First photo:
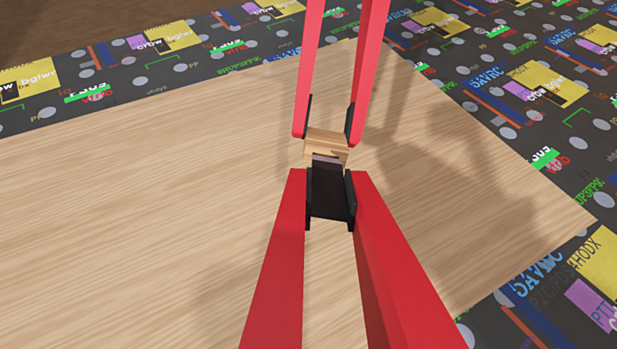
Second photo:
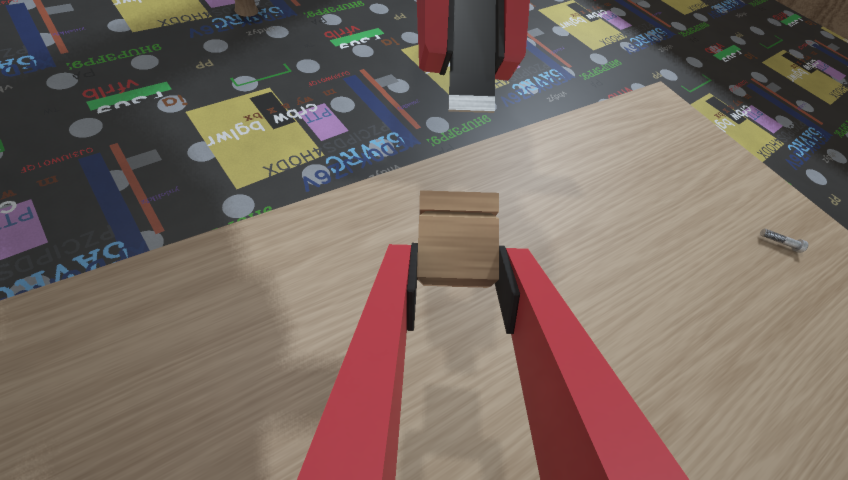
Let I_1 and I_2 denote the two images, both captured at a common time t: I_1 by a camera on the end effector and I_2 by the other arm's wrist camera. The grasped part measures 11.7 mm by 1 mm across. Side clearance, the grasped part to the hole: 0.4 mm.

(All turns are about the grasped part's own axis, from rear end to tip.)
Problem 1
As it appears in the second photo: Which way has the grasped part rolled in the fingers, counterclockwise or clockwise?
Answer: counterclockwise
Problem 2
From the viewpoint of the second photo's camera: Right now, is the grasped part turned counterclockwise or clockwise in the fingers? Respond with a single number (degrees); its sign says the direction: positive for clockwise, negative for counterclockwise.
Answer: -8
